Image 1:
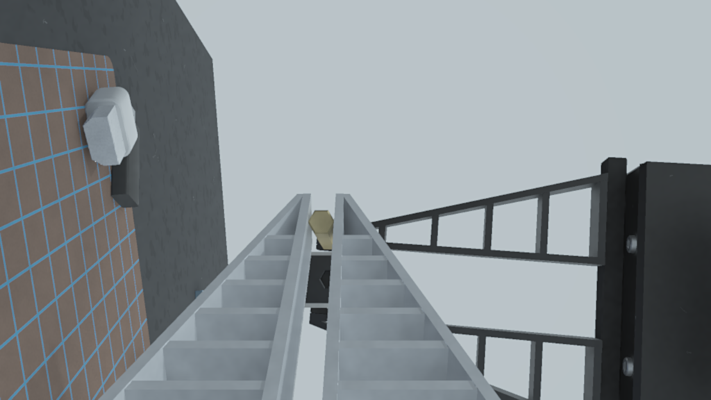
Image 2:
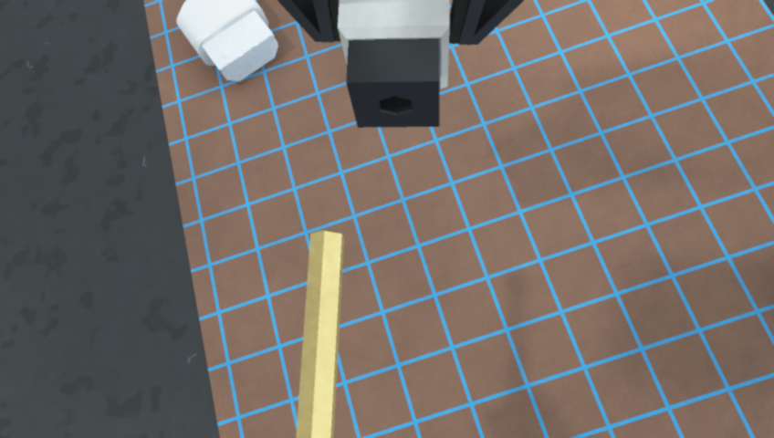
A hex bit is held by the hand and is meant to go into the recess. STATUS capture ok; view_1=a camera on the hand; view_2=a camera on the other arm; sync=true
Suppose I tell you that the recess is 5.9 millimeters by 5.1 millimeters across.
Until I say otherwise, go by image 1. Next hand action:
Shift the hex bit 10 mm down in the image. Then guide it straight in.
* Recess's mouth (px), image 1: [330, 279]
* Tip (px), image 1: [329, 240]
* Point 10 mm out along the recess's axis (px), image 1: [328, 278]
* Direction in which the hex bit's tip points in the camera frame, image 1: [0.00, 0.14, 0.99]
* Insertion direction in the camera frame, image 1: [0.00, 0.14, 0.99]
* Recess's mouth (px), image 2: [395, 106]
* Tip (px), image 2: [327, 234]
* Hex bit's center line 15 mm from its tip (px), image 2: [321, 334]
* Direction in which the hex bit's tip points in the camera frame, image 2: [0.03, -0.95, 0.32]
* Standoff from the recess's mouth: 22 mm
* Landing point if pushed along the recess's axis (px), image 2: [335, 105]
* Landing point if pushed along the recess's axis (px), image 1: [331, 246]
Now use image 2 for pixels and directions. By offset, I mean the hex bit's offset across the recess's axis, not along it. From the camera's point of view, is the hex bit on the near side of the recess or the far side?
The far side.
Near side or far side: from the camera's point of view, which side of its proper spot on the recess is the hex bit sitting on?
Far side
